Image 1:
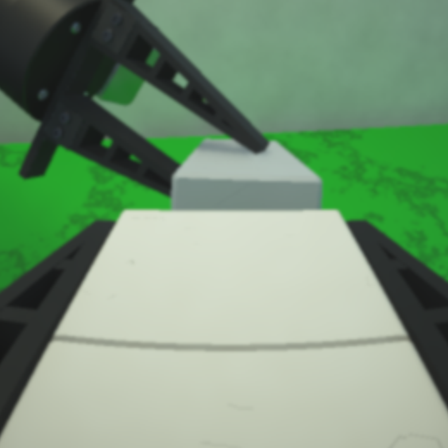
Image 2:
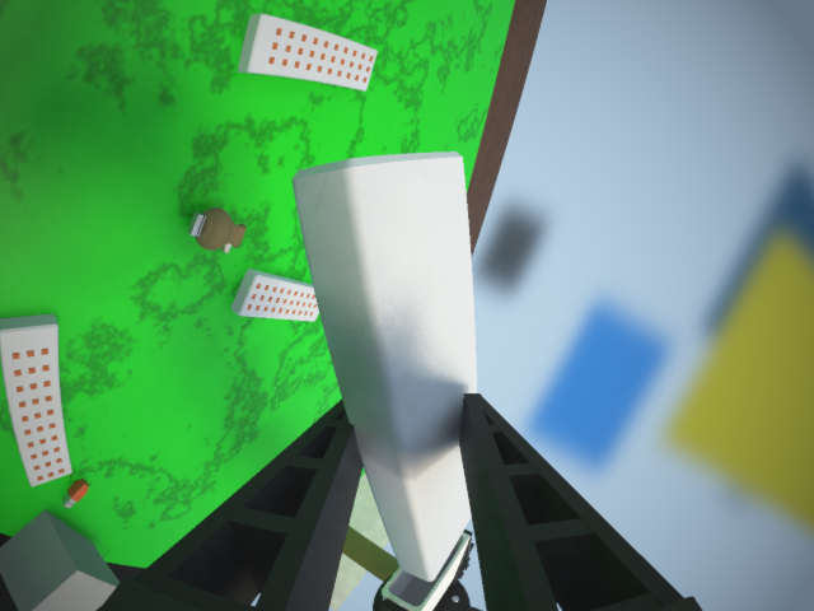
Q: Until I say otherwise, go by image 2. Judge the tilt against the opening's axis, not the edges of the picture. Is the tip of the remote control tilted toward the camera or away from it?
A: toward
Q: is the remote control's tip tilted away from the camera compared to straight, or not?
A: no
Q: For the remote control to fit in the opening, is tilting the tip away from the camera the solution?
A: Yes
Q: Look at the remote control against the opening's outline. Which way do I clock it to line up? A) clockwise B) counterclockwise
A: A
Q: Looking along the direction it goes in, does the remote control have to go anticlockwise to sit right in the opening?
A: No
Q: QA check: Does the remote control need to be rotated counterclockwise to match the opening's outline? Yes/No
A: No
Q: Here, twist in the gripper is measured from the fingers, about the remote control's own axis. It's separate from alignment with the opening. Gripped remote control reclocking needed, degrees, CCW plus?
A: +29°
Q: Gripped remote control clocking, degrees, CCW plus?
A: -29°
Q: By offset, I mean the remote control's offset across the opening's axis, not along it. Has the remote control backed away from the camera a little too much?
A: Yes
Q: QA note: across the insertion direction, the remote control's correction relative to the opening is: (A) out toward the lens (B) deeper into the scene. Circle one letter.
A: A
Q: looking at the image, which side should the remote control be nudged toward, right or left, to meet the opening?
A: left
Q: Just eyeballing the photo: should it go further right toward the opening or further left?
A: It should go further left.
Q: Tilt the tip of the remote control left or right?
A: Left
